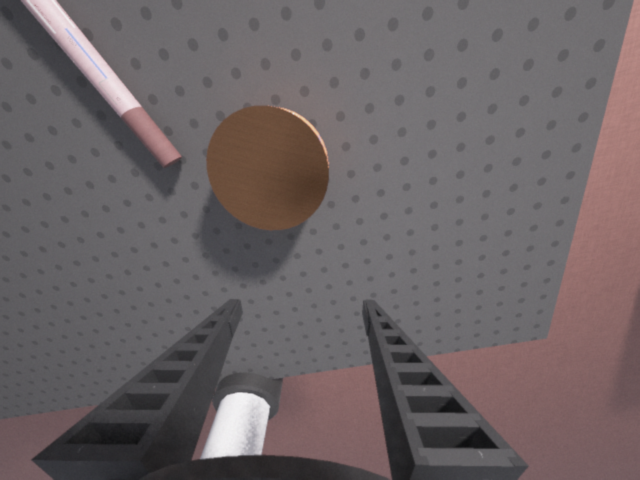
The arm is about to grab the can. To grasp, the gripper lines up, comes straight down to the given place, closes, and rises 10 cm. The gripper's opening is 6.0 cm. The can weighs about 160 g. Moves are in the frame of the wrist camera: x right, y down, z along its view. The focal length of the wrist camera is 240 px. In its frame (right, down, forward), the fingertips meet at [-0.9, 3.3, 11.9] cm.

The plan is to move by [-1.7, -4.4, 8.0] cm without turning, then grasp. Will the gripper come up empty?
Yes.
